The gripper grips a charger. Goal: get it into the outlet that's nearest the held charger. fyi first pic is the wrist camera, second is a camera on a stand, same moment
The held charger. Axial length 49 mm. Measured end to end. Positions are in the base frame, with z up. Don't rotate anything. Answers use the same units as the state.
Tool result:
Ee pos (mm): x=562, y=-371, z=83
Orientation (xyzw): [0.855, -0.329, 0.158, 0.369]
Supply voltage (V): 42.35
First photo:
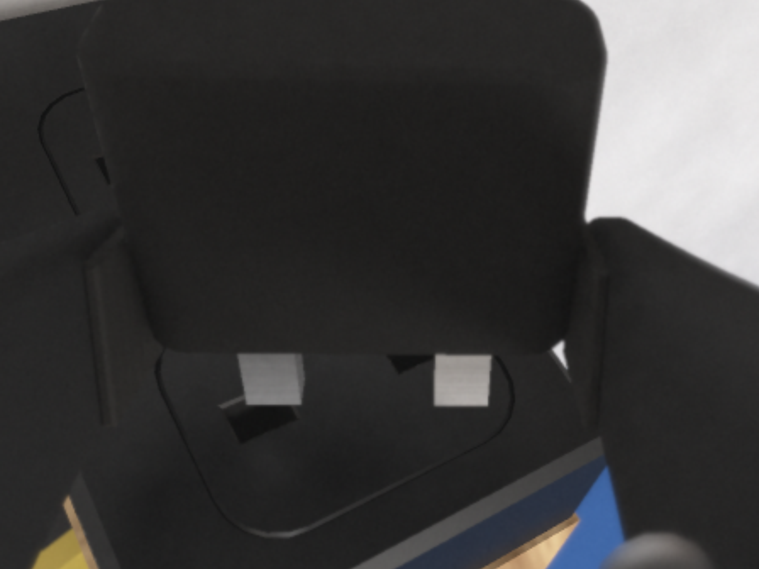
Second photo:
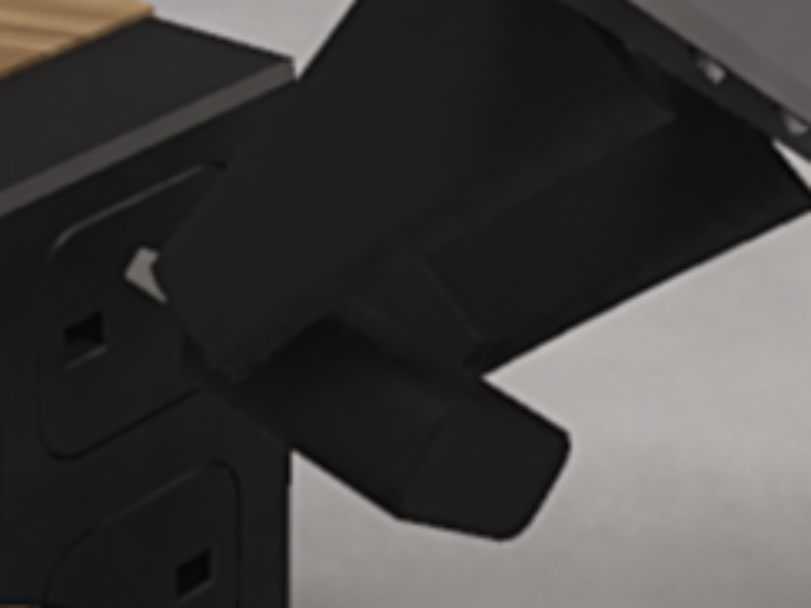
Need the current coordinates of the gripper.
x=562, y=-371, z=83
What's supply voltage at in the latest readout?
42.35 V
